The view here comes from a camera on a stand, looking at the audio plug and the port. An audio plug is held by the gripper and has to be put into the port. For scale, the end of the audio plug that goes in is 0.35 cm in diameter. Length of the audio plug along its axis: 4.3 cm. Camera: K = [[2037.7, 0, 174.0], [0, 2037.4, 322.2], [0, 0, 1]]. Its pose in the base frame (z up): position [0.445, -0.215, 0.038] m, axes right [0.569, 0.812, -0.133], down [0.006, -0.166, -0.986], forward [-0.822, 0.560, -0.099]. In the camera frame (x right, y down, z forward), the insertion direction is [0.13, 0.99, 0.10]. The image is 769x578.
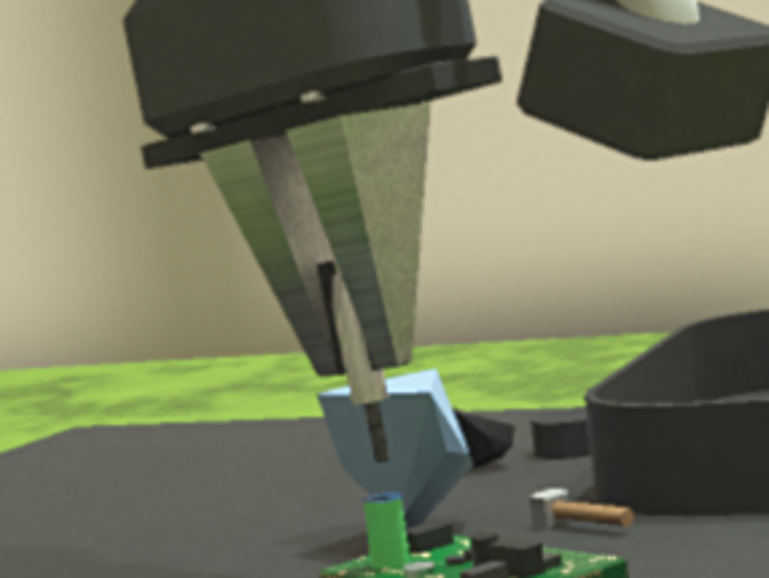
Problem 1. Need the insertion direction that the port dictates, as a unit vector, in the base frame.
[0.00, 0.00, -1.00]
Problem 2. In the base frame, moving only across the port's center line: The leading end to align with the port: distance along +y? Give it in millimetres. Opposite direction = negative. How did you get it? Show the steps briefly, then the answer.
Move right ≈ -1.3 mm, along [0.64, 0.77, 0.00]
Move to the far side ≈ -1.5 mm, along [-0.77, 0.64, 0.00]
y: -1.3 × 0.77 + -1.5 × 0.64 = -2.0 mm
Final answer: -2.0
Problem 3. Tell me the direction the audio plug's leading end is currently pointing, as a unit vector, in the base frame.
[0.10, 0.02, -0.99]
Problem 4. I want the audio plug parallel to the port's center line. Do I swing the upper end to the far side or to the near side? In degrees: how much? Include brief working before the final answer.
If it were straight, the audio plug would be seen about 80° from end-on
It's seen about 84° from end-on
Its upper end leans 84 - 80 = 4° to the far side, so its leading end points to the near side
Final answer: 4° to the near side
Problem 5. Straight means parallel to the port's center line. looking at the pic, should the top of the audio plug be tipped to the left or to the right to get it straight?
right
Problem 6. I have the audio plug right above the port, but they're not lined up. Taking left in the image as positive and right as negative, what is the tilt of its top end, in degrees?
4°
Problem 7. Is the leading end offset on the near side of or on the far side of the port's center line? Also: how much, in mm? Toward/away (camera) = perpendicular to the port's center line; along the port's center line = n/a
Can't tell exactly from this view: somewhere between 2.0 mm to the near side and 11.0 mm to the far side. A closer look or another angle would help.
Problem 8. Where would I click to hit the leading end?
[383, 462]
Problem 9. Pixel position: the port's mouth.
[382, 498]
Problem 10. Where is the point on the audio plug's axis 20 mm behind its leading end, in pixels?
[365, 374]
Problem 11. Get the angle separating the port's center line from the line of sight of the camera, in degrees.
79
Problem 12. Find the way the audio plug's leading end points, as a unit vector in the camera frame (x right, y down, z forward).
[0.20, 0.98, 0.02]
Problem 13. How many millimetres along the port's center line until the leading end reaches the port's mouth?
7.8 mm
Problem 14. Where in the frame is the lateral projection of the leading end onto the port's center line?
[377, 463]
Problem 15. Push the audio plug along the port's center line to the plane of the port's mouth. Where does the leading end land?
[387, 496]
